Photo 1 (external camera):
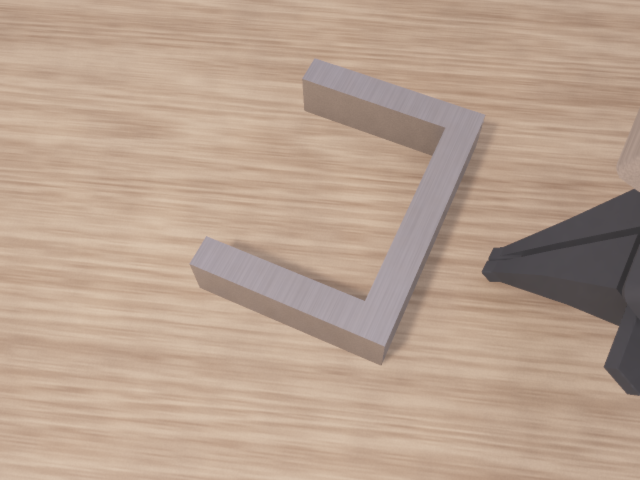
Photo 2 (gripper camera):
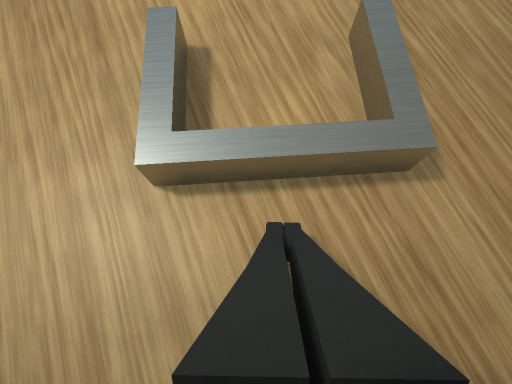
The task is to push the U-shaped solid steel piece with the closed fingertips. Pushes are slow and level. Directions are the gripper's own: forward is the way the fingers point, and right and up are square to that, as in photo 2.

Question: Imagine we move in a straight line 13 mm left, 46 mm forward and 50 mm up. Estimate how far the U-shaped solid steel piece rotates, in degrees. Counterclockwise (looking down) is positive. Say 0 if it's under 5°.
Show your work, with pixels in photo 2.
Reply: The push goes from [282, 229] to [259, 113].
In photo 2, it goes mostly up.
The center of mass is at [278, 109].
The push's line passes left of the center of mass.
Pushing up, left of the center of mass, turns it clockwise.
Answer: -10
